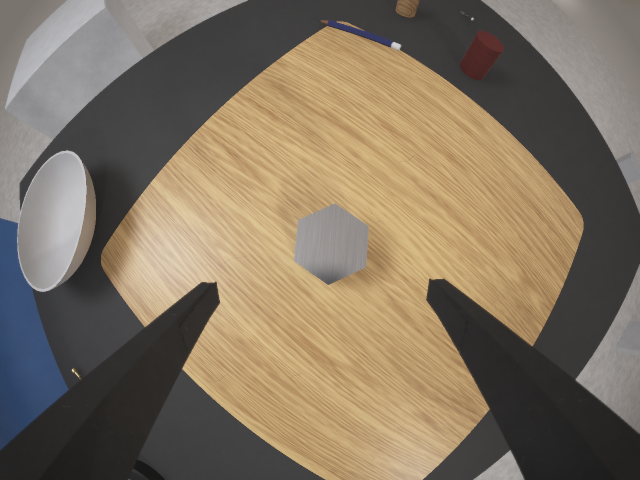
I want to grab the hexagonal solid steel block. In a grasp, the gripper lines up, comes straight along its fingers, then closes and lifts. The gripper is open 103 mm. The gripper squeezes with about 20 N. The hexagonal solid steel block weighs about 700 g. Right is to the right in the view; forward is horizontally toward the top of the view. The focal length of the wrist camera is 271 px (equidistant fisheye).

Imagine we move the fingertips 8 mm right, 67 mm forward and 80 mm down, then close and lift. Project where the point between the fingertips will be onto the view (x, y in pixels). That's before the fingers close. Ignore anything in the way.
[332, 203]

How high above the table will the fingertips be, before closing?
23 mm

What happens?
It slips out as the fingers close.

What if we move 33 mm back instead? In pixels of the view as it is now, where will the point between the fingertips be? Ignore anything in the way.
[323, 360]

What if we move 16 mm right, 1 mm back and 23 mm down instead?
[351, 292]

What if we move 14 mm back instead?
[323, 322]
